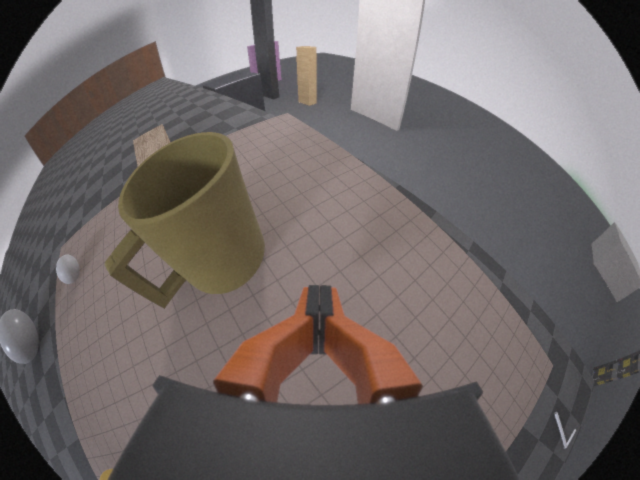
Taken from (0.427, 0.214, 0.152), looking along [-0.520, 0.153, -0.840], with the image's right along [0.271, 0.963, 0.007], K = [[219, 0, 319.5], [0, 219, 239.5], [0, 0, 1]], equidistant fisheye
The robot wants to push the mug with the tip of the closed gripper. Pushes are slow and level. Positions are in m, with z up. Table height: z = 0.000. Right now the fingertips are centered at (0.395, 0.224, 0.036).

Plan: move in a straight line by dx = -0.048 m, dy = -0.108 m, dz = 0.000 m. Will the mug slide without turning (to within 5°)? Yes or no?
No

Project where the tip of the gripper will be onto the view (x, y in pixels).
(154, 268)

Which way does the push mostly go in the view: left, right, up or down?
left
